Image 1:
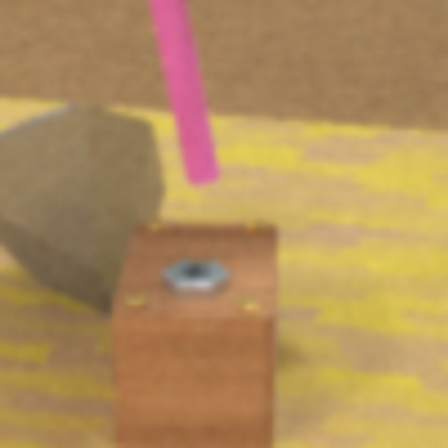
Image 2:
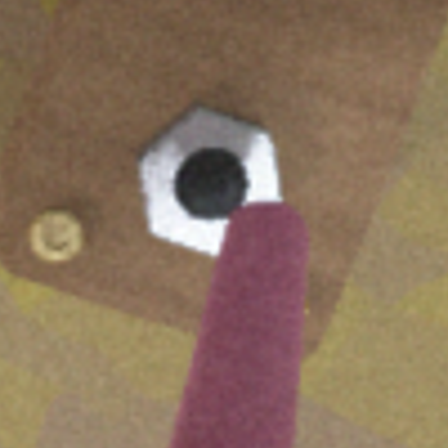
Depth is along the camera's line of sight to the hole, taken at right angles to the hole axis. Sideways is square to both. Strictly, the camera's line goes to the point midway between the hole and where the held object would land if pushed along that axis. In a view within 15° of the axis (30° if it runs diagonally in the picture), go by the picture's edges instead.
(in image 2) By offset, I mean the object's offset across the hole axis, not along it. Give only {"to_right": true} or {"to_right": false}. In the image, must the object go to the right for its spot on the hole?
{"to_right": false}

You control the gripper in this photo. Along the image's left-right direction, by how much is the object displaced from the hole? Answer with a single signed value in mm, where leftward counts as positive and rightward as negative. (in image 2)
-1.7 mm

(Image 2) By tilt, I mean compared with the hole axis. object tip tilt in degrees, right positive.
11
